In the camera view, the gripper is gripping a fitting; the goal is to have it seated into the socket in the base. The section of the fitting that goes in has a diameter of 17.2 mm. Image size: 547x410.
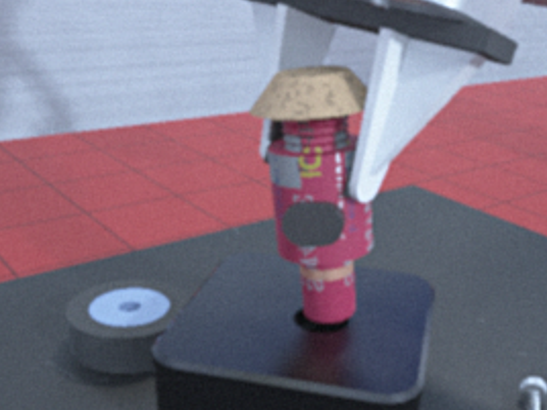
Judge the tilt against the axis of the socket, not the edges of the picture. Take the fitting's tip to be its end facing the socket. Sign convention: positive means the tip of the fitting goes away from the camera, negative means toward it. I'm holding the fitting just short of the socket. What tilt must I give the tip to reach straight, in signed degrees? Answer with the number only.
1.9

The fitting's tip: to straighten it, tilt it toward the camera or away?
Away, by 1.9°.

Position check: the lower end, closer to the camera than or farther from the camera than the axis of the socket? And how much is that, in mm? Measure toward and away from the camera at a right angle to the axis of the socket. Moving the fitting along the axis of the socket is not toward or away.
farther, 2.7 mm

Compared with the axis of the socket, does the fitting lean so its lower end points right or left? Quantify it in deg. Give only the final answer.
right, 7.4°

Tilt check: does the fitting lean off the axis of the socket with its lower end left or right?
right
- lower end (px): (329, 310)
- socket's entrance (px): (321, 319)
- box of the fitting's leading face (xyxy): [305, 300, 354, 322]
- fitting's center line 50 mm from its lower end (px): (318, 162)
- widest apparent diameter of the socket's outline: 57 px
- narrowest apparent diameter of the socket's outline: 28 px
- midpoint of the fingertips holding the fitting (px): (313, 180)
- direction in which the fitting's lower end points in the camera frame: [0.08, 0.89, 0.45]
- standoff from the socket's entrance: 1.8 mm
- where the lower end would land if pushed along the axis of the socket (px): (329, 315)
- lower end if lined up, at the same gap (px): (321, 314)
